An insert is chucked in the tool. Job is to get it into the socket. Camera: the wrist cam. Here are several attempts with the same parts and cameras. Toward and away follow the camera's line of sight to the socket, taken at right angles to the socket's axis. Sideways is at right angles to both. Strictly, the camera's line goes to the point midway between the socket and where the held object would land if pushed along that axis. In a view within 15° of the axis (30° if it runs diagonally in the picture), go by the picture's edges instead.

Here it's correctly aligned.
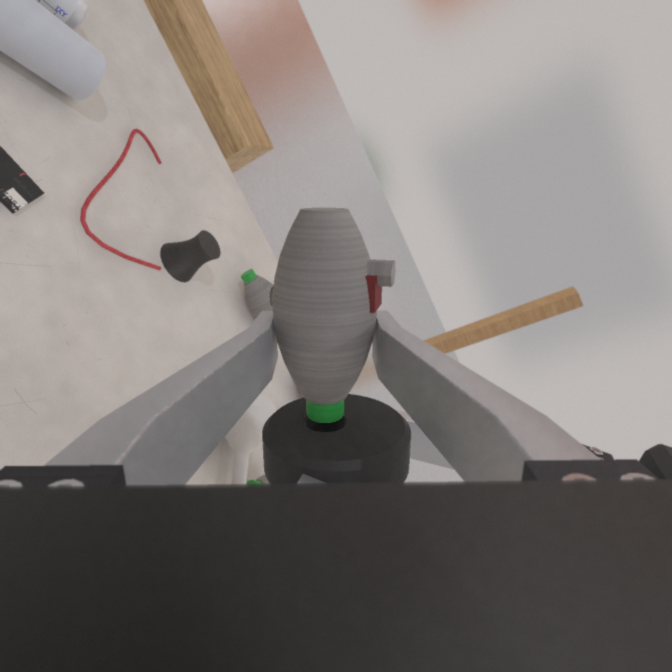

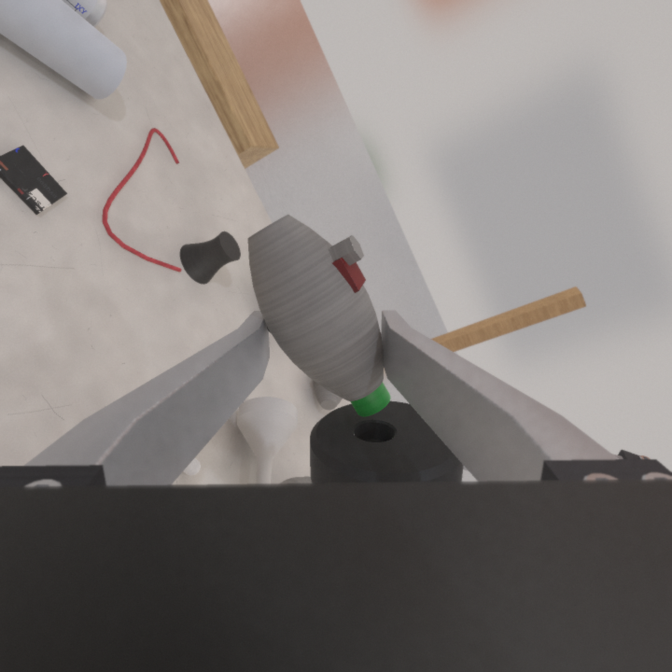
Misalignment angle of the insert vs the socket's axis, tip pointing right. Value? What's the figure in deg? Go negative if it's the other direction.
30
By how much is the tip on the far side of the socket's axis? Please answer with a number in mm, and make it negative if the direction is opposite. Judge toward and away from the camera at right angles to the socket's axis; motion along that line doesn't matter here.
5.4
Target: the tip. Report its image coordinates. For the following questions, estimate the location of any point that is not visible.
(374,405)

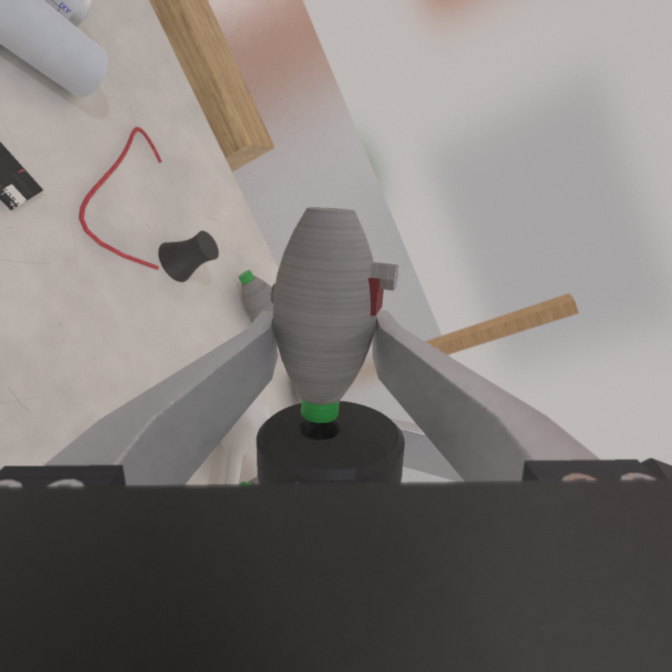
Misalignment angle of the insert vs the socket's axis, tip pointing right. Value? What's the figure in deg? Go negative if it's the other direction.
-2
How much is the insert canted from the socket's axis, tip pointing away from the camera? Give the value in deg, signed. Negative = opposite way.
0
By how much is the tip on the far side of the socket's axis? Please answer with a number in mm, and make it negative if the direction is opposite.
0.4
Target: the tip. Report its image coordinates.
(319,414)

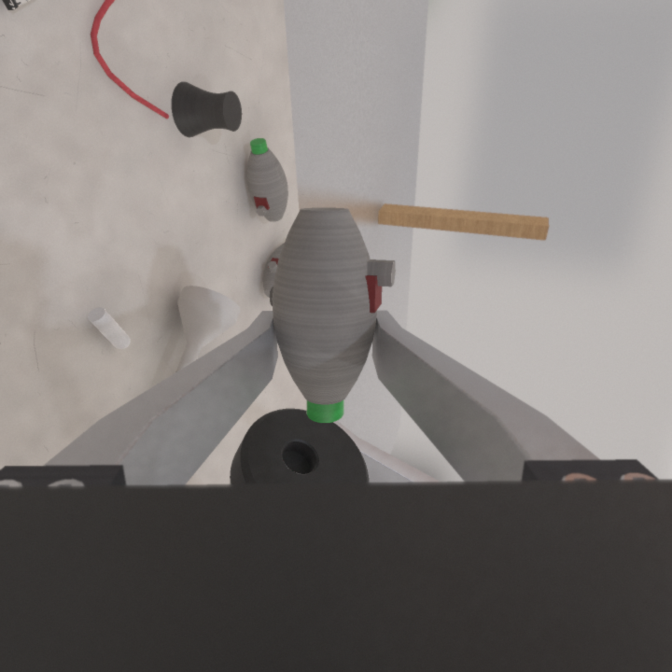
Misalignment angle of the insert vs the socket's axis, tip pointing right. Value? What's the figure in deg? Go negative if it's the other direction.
30
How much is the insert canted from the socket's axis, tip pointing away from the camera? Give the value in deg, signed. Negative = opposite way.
-12
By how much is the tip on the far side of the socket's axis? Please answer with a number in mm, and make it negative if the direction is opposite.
2.9
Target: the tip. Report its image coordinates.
(325,414)

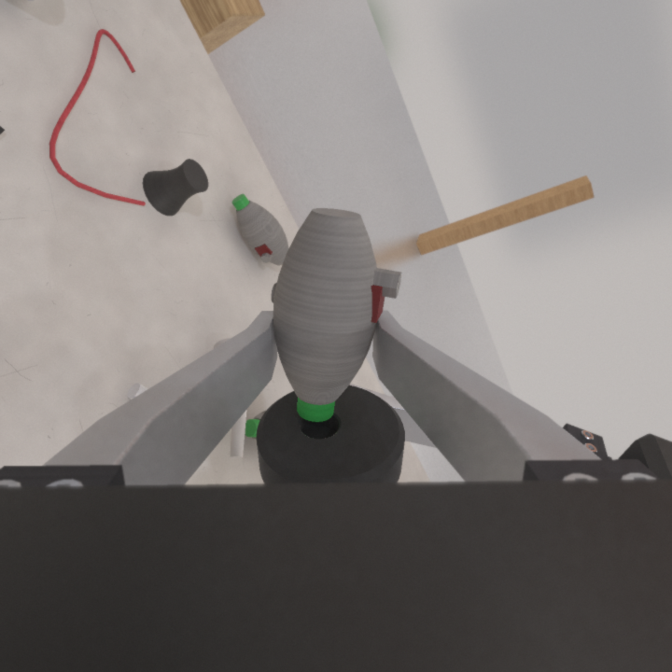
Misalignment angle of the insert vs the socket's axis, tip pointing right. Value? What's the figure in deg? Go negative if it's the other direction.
-6
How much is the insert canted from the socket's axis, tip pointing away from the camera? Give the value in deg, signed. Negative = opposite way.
-9
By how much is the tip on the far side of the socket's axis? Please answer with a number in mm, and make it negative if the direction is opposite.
3.8
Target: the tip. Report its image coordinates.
(315,411)

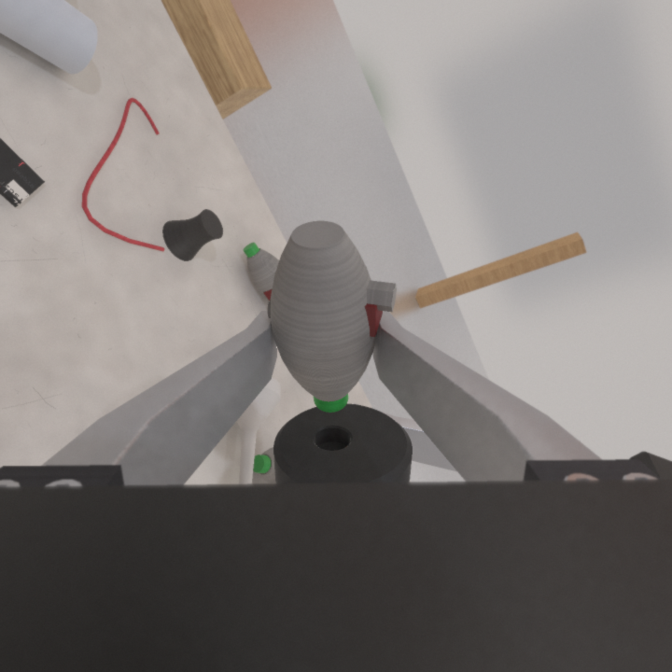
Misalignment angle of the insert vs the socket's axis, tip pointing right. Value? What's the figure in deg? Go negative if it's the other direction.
3
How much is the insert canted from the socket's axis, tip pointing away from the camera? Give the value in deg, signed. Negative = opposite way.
16
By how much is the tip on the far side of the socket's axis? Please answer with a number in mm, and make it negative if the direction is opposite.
5.3
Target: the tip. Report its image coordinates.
(331,399)

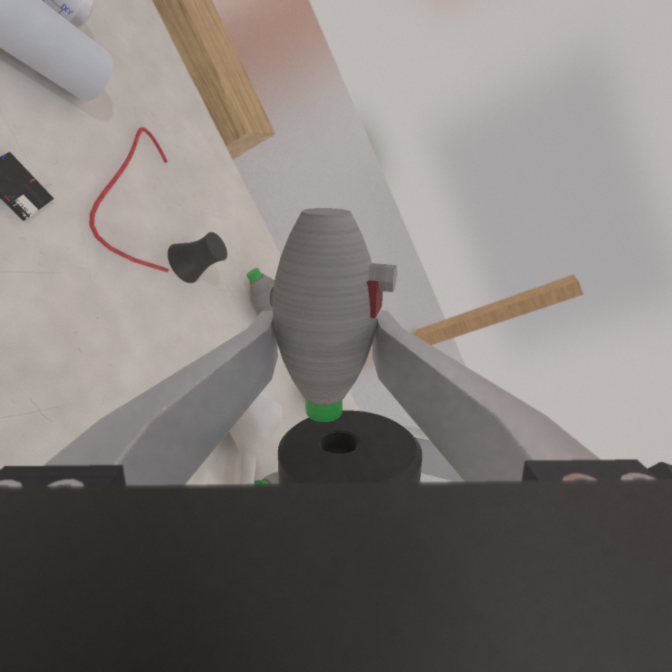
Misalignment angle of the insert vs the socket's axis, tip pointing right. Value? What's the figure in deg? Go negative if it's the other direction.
-1
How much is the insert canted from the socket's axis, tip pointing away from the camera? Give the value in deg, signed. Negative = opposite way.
2
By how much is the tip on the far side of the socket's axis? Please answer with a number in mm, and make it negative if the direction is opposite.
0.4
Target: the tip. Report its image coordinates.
(323,412)

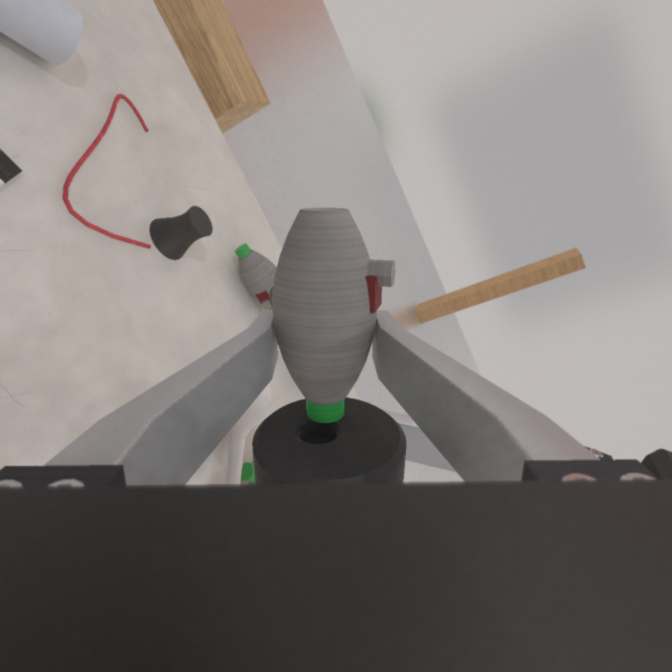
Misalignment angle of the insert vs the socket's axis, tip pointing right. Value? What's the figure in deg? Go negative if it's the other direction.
0
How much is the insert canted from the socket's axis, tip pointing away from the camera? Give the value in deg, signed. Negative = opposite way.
-5
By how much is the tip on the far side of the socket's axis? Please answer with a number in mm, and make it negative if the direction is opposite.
6.6
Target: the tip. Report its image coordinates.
(325,414)
